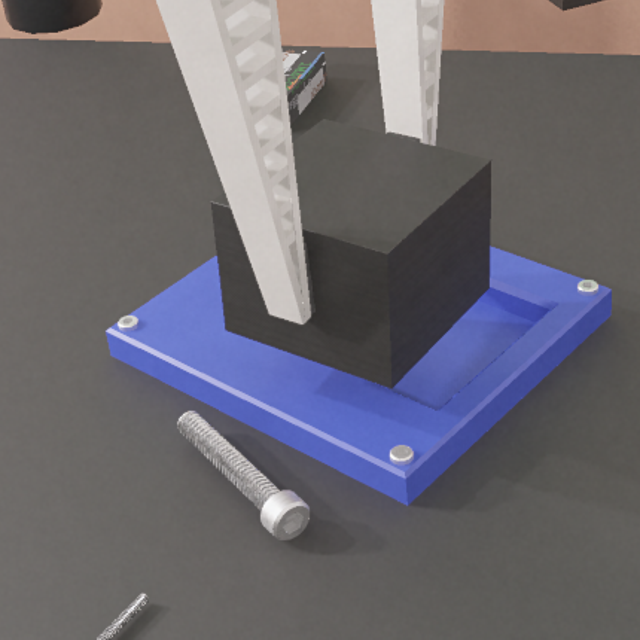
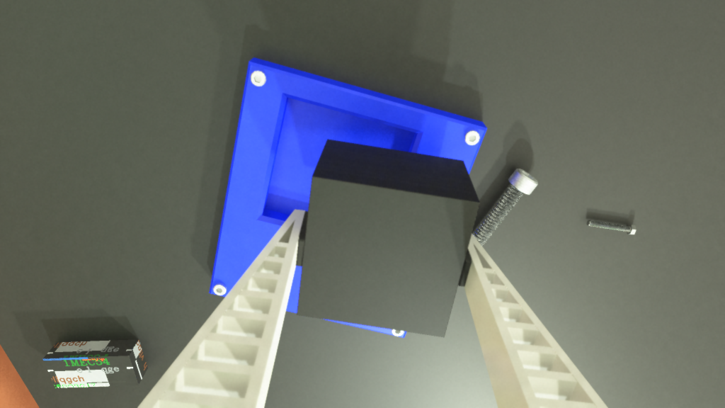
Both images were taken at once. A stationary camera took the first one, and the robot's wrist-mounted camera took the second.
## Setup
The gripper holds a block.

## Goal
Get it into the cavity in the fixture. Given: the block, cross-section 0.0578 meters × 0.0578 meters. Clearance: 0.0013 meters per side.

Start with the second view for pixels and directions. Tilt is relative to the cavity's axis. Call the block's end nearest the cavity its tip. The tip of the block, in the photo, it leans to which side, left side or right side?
right
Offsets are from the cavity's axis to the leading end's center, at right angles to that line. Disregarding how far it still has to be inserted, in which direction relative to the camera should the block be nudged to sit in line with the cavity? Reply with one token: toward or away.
toward
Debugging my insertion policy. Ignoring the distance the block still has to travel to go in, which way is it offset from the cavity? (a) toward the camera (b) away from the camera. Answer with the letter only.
b
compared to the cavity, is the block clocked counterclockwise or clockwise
counterclockwise
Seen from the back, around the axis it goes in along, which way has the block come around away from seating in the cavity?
Counterclockwise
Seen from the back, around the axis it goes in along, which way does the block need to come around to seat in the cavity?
Clockwise
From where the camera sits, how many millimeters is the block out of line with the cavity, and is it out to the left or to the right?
22.6 mm, to the right
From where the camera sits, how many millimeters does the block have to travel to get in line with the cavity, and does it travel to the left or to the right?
22.6 mm, to the left
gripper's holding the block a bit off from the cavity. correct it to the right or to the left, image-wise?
to the left
